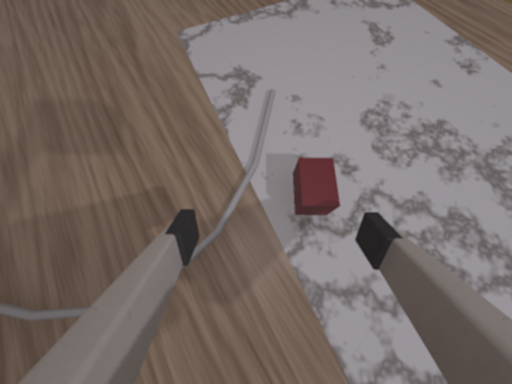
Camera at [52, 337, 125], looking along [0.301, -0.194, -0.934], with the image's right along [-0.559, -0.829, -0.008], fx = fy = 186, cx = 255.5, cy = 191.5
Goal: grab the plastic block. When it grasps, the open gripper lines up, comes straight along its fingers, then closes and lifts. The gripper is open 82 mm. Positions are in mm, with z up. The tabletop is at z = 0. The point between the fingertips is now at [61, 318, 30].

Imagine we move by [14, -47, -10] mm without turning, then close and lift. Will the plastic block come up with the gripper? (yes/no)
yes

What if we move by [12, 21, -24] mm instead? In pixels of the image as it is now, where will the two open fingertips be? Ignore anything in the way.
[171, 234] and [301, 236]

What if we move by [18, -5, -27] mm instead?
[203, 205] and [324, 207]
